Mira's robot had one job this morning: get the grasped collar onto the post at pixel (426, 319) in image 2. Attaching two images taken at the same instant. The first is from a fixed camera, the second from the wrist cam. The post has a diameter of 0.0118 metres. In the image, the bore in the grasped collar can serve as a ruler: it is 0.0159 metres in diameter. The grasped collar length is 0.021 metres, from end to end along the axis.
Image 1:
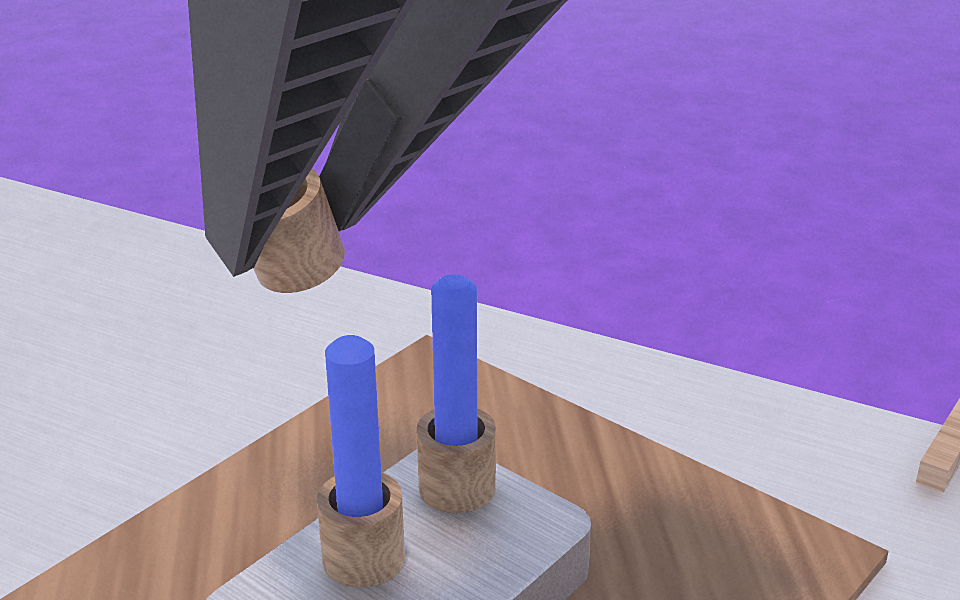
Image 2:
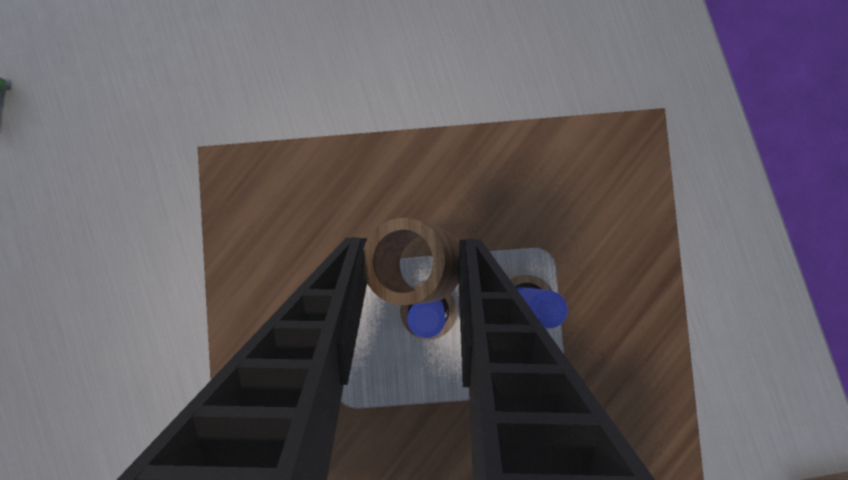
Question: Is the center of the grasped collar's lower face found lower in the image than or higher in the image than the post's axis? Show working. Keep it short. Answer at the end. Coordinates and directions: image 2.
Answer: Leading end at (426, 263), post at (426, 319)
Gap along the axis ≈ 15.4 mm
Pushed straight on, it lands at (427, 264)
Its miss has a component of 54.6 px up in the image
Scale that way ≈ 3.26 px/mm
Offset = 54.6 / 3.26 = 16.7 mm
So: higher
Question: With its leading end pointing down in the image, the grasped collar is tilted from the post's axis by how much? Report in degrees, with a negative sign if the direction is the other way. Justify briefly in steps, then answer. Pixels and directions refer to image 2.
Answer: Leading end at (426, 263)
20 mm back along its center line: (403, 261)
If it were straight, that would be at (425, 262)
The difference has a component of 0.8 px up in the image
At about 3.98 px/mm, that's 0.8 / 3.98 = 0.2 mm
Its rear end leans asin(0.2 / 20) = 1° that way, so its leading end points down in the image
So: 1
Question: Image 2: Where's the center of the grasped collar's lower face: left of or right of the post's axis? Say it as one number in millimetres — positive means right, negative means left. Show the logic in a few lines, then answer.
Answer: Leading end at (426, 263), post at (426, 319)
Gap along the axis ≈ 15.4 mm
Pushed straight on, it lands at (427, 264)
Its miss has a component of 0.9 px right
Scale that way ≈ 3.25 px/mm
Offset = 0.9 / 3.25 = 0.3 mm
So: 0.3
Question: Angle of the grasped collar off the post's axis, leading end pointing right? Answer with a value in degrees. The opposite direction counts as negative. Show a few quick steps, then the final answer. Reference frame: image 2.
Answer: Leading end at (426, 263)
20 mm back along its center line: (403, 261)
If it were straight, that would be at (425, 262)
The difference has a component of 21.3 px left
At about 3.98 px/mm, that's 21.3 / 3.98 = 5.4 mm
Its rear end leans asin(5.4 / 20) = 16° that way, so its leading end points right
So: 16
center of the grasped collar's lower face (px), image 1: (301, 262)
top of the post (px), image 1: (349, 343)
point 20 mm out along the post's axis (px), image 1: (344, 270)
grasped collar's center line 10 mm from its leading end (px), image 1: (288, 230)
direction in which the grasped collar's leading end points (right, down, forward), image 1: [0.20, 0.73, 0.66]
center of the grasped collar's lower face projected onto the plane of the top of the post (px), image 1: (305, 317)
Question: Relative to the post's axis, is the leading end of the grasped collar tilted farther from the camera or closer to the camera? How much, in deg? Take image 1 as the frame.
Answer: farther, 9°
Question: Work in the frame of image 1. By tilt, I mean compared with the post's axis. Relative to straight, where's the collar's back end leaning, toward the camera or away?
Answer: It's leaning toward the camera.
